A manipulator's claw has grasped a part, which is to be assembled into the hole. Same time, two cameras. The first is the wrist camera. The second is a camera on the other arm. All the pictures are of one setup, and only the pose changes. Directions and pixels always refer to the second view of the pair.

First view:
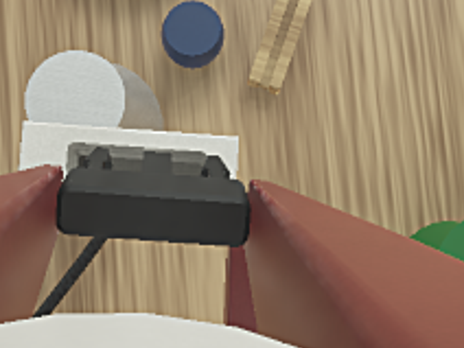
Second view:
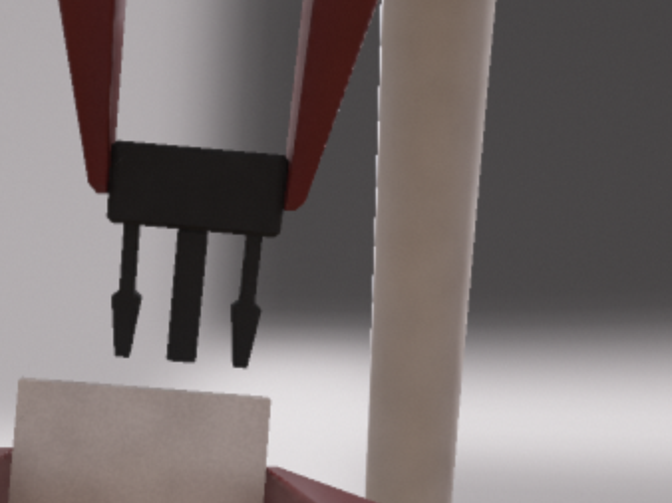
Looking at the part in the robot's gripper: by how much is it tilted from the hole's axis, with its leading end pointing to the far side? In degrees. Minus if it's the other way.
18.2
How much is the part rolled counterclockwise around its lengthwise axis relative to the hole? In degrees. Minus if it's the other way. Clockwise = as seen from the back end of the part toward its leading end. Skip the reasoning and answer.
0.0
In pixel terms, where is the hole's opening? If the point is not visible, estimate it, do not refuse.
(156, 391)

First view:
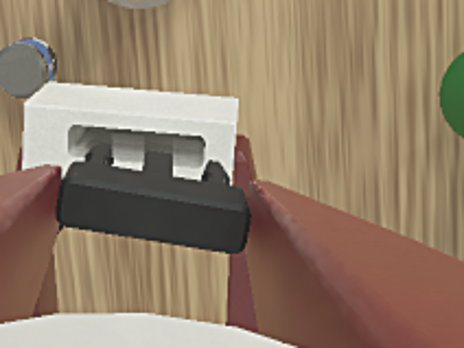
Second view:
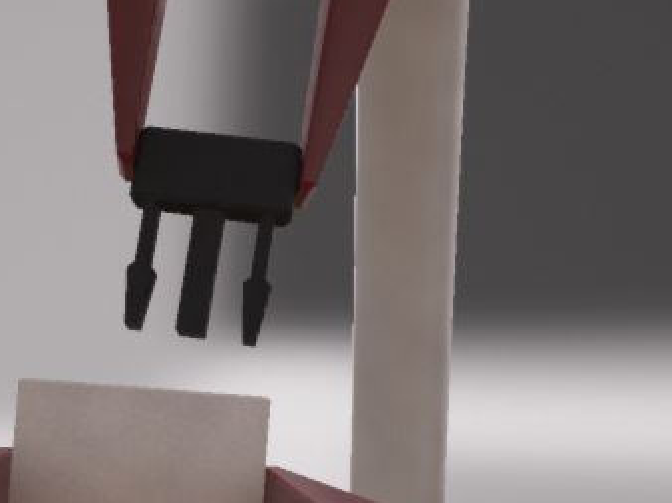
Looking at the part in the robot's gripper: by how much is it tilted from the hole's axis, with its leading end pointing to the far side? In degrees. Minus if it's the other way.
-3.1
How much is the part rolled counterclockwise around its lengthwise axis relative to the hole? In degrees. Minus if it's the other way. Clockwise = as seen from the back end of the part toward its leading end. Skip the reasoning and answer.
-5.4
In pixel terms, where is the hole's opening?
(156, 391)

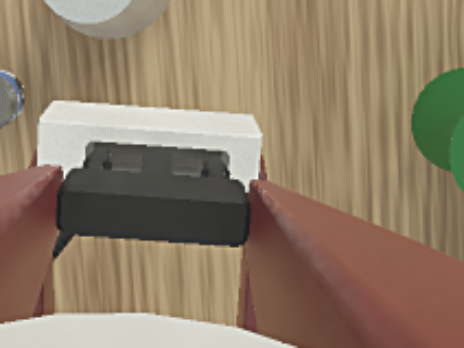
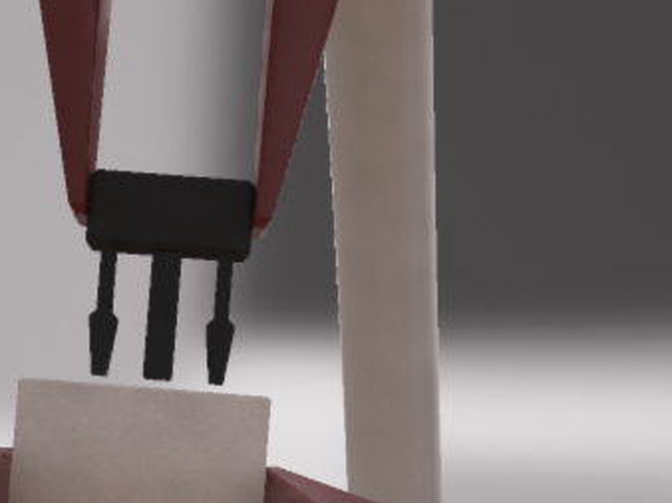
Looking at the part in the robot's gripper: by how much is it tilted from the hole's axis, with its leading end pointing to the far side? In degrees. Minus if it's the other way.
0.0
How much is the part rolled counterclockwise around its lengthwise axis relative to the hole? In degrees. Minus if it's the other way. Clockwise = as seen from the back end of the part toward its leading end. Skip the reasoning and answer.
0.0
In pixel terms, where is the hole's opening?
(156, 391)
